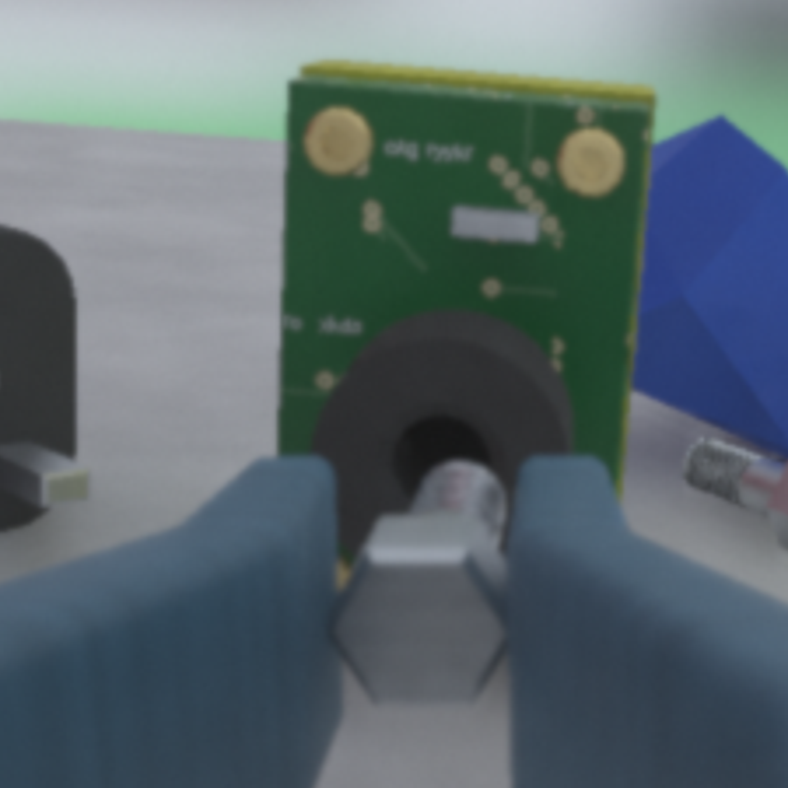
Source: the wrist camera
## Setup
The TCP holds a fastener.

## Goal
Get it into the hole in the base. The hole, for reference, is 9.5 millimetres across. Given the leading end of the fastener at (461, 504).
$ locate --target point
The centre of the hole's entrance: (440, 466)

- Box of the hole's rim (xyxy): [390, 418, 489, 514]
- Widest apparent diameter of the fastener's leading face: 88 px
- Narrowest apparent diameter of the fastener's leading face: 82 px
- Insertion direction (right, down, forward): [0.00, -0.28, 0.96]
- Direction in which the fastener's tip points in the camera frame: [0.03, -0.33, 0.94]
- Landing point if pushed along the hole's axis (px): (473, 462)
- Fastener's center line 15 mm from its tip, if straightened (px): (446, 555)

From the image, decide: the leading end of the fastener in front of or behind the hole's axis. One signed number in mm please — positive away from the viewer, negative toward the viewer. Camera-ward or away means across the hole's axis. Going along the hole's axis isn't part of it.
-1.4

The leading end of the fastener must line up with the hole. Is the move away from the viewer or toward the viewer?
Away

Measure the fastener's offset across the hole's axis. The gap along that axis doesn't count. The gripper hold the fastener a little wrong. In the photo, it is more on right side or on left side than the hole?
Right side

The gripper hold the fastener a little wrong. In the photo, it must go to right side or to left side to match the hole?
Left side

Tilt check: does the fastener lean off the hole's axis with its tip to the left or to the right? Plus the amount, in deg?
0°

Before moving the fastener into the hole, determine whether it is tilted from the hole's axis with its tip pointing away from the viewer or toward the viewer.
Toward

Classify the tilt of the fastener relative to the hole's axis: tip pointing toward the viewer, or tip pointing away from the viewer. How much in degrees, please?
3° toward
